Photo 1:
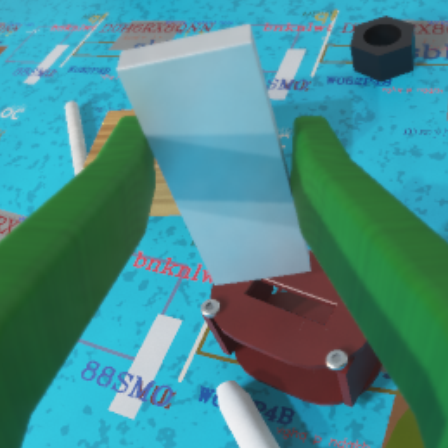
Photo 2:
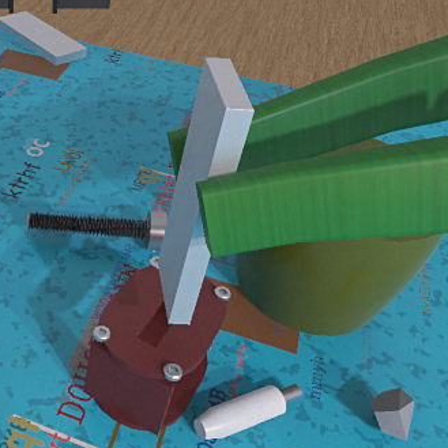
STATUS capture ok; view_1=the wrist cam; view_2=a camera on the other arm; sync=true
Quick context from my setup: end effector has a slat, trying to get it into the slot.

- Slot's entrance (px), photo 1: (289, 299)
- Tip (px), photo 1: (262, 269)
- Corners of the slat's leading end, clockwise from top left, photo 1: (215, 266), (308, 252), (311, 271), (215, 285)
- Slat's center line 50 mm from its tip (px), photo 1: (218, 148)
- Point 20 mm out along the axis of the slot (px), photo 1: (278, 264)
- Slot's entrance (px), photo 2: (163, 316)
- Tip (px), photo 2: (172, 292)
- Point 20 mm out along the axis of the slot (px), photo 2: (173, 277)
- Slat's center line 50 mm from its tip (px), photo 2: (204, 172)
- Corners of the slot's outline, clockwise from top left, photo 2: (170, 289), (188, 297), (155, 346), (136, 336)
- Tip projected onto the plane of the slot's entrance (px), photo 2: (163, 327)
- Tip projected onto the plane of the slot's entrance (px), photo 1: (273, 300)
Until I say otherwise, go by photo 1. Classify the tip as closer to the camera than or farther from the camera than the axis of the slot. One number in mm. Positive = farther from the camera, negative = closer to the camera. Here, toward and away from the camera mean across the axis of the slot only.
2
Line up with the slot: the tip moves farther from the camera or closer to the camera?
Closer
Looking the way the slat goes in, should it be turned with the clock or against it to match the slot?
With it
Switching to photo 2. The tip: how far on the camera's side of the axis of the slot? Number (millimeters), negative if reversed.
5
